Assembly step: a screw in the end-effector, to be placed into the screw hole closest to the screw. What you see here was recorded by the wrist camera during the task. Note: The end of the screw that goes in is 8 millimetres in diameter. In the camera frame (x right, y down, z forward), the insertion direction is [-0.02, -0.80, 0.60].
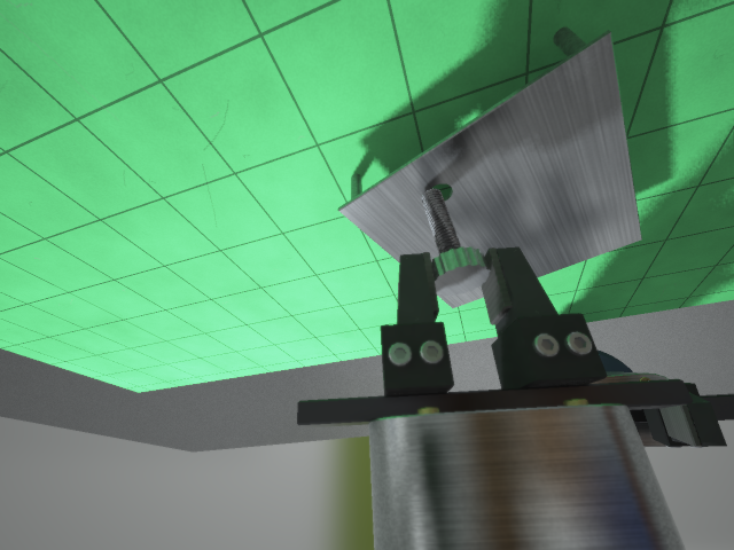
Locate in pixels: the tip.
x=431, y=195
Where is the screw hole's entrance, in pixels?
x=440, y=193
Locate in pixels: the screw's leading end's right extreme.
x=440, y=192
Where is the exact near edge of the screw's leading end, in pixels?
x=429, y=189
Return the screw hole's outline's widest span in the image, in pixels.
25
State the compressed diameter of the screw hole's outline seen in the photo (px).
18
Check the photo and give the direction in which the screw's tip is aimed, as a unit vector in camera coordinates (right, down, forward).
[-0.14, -0.84, 0.53]
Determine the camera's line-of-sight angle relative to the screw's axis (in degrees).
48
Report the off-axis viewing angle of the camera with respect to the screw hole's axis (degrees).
41
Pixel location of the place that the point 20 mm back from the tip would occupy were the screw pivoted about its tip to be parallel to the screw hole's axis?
x=439, y=233
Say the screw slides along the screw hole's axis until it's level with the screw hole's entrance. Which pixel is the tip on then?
x=430, y=192
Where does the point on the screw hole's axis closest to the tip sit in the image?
x=441, y=196
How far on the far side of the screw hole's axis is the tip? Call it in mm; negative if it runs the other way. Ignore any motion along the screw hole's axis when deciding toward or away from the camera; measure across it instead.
-1.7
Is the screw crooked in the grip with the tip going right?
No
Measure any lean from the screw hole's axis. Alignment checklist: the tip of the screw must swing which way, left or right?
right
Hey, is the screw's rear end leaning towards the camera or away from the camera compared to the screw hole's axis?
Away
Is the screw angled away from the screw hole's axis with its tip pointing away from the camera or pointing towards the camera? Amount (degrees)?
6° towards
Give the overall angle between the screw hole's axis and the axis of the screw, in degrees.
8
